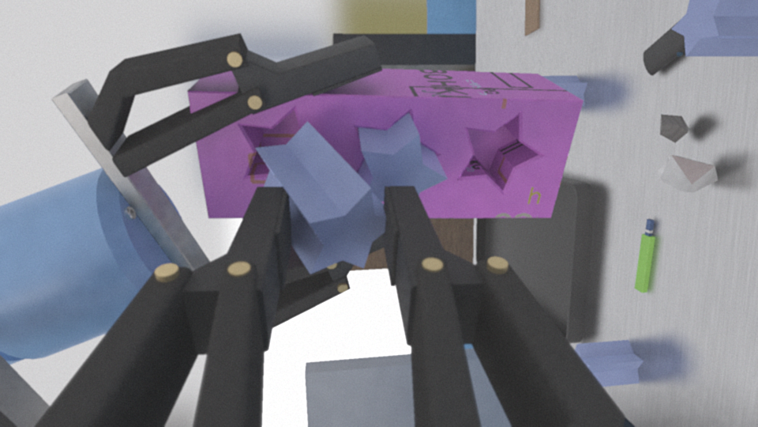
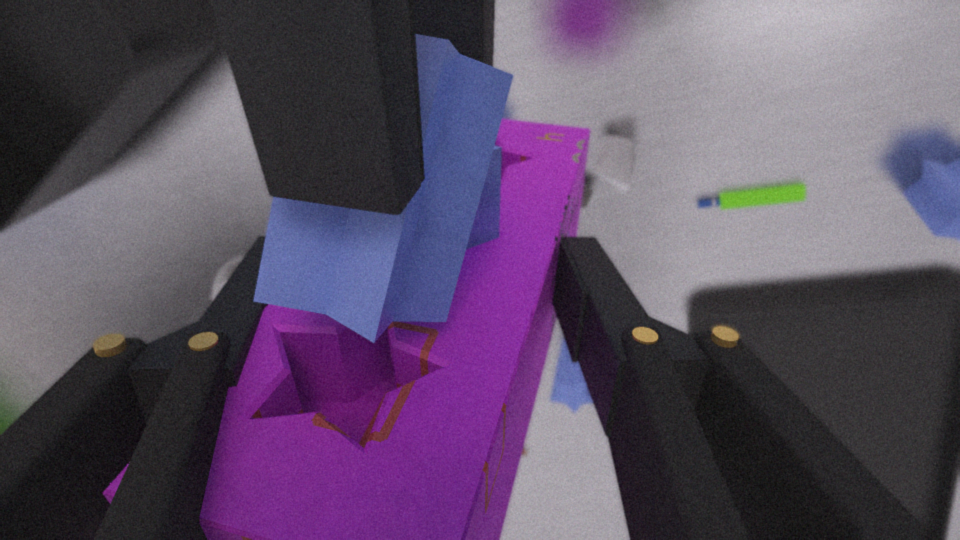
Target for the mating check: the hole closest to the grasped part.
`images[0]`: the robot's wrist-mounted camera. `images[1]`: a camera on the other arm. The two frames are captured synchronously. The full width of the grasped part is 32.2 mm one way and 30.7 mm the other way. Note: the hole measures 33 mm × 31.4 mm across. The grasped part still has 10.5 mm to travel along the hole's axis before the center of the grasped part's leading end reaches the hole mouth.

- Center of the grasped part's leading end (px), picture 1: (294, 164)
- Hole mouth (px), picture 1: (282, 152)
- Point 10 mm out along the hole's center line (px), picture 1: (279, 163)
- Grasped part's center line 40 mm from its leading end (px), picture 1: (346, 229)
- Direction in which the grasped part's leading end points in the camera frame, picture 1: [-0.52, -0.57, 0.64]
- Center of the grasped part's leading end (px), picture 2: (351, 300)
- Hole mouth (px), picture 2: (344, 365)
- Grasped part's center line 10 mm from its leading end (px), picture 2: (363, 246)
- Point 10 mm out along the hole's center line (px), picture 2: (335, 324)
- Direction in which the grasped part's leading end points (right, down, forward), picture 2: [-0.27, 0.94, 0.22]
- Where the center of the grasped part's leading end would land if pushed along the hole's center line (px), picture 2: (358, 344)
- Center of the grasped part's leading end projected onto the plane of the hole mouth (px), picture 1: (296, 153)

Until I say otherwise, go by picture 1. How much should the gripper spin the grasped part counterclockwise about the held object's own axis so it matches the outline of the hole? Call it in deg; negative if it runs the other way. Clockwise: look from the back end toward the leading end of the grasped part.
-1

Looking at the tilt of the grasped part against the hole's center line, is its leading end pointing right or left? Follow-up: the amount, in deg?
Left, 28°

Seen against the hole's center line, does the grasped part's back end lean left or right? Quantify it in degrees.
Right, 28°

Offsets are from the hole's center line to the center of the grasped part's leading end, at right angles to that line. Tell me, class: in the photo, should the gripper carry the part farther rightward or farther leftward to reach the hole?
It should carry it farther leftward.

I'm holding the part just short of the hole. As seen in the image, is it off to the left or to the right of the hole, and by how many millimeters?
To the right, 5.4 mm

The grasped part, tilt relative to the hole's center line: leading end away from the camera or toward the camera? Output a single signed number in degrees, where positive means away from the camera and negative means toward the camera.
-2

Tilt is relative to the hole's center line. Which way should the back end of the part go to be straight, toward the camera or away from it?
Toward the camera, by 2°.

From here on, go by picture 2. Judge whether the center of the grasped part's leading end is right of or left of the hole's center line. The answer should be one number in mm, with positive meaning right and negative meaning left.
+3.2

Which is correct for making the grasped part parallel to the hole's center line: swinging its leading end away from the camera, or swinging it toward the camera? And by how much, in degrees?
Away, 19°
